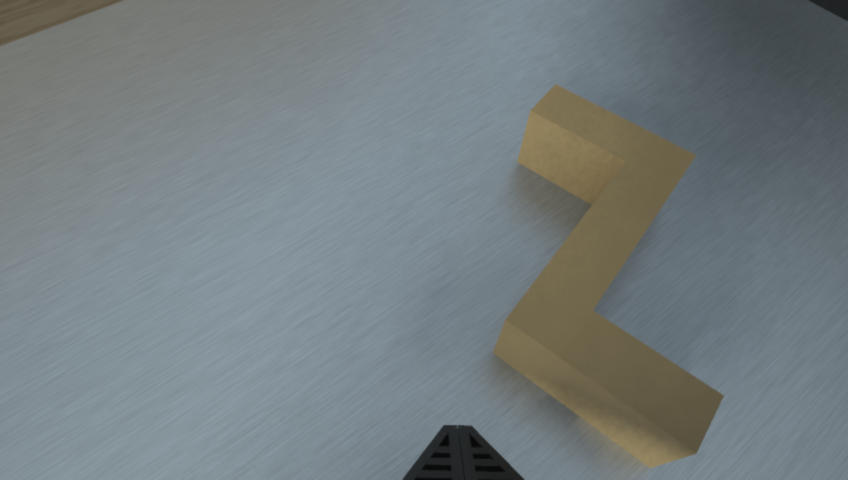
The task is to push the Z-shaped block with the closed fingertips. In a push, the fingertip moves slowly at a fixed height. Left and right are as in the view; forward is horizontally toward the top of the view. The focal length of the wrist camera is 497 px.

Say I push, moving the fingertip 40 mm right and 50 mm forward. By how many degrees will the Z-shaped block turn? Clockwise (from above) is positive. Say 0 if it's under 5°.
0
